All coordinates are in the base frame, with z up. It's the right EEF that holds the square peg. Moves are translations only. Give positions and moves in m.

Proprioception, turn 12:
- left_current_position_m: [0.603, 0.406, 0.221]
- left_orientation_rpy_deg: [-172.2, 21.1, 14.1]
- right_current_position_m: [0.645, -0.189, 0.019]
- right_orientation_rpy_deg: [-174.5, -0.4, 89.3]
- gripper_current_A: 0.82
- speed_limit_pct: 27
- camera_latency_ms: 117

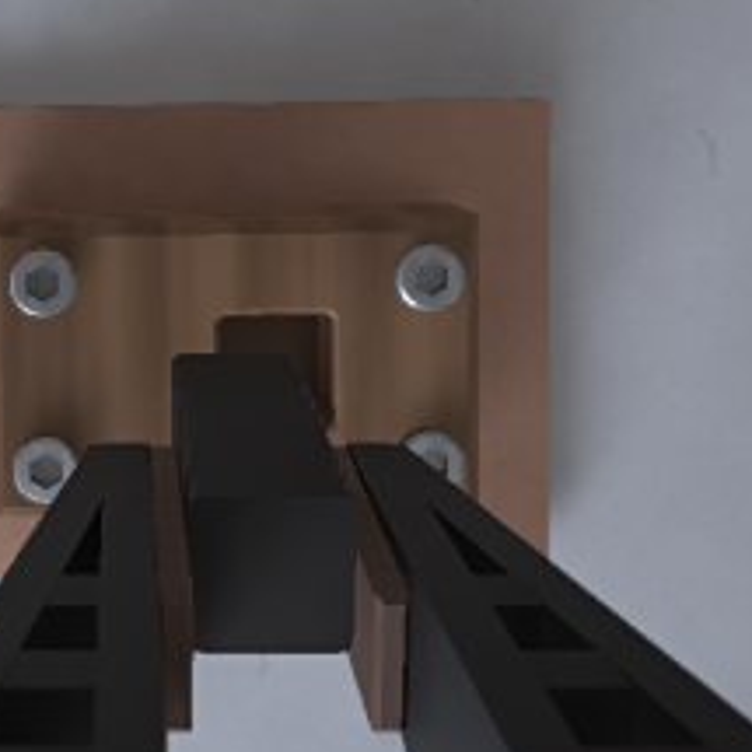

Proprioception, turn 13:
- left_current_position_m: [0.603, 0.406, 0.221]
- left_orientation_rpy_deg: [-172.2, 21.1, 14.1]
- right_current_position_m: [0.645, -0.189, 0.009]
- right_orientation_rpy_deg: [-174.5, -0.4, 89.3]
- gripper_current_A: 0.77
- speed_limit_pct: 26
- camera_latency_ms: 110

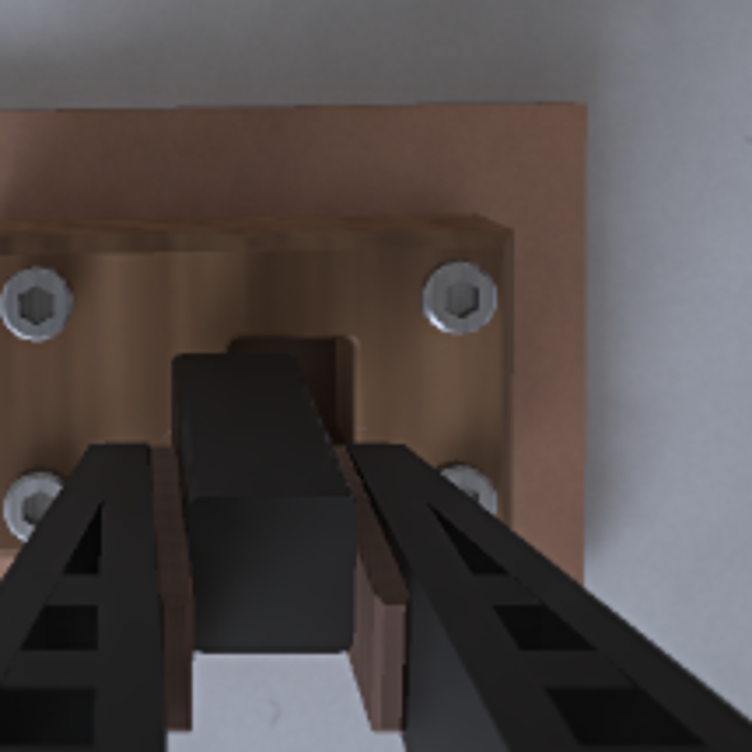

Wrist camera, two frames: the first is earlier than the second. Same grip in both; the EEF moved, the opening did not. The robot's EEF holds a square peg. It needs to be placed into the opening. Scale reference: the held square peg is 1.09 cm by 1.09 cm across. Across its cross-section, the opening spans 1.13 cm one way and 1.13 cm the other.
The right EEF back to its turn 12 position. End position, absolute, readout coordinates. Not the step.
[0.645, -0.189, 0.019]
